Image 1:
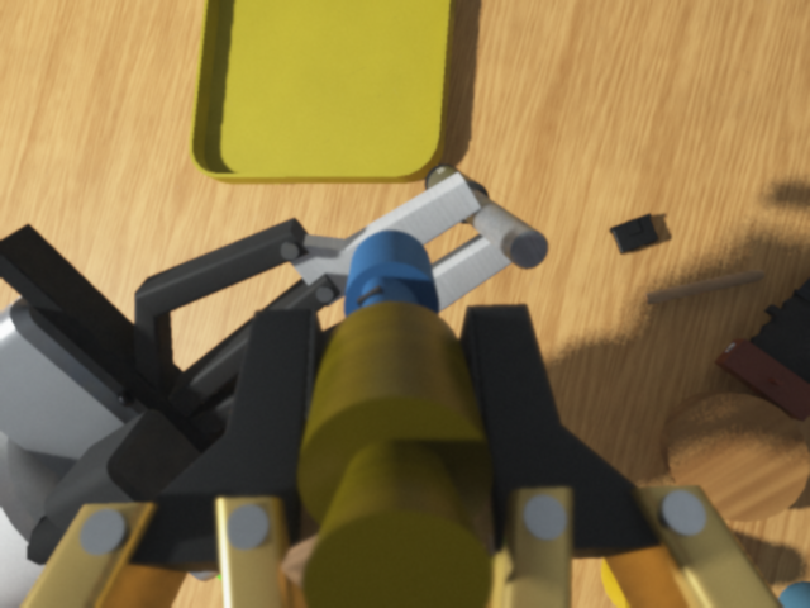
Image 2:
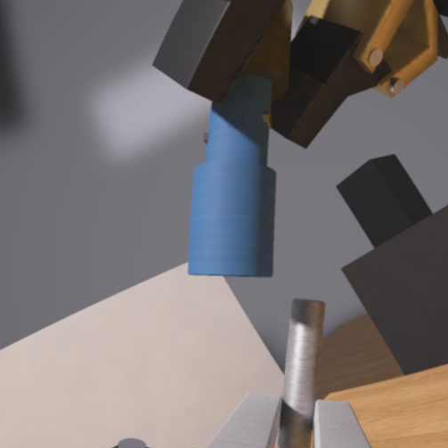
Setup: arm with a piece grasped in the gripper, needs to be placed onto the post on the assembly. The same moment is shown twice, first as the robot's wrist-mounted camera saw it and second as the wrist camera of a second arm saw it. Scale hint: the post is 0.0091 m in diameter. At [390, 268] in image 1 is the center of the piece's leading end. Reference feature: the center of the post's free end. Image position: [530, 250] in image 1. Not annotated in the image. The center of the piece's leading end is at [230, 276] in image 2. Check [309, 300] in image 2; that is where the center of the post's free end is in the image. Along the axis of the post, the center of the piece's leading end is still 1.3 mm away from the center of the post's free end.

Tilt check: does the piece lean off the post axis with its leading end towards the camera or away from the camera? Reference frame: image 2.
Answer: away

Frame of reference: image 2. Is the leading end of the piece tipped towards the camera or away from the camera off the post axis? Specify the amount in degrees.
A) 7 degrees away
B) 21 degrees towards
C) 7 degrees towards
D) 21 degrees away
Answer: A

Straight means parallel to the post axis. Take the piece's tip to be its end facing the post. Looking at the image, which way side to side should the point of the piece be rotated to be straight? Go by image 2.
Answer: Left

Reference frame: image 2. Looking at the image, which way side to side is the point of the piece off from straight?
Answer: Right

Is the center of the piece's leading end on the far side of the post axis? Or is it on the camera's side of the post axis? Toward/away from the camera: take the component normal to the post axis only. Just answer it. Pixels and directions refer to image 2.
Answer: camera's side
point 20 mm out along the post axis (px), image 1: [570, 282]
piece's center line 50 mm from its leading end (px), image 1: [393, 396]
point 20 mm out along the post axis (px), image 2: [316, 228]
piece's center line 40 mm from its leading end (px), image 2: [242, 93]
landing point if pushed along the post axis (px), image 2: [229, 283]
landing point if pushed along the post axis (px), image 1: [389, 266]
